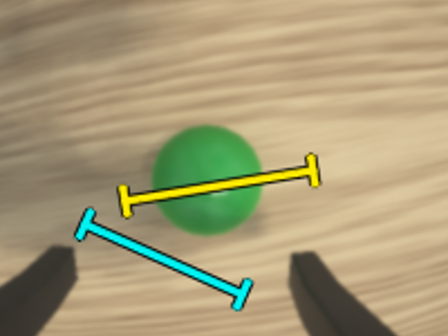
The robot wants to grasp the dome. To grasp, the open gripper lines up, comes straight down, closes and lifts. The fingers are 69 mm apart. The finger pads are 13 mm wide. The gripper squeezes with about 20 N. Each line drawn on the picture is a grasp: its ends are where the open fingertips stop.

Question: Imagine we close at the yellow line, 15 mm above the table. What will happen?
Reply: It slips out of the fingers as they lift.
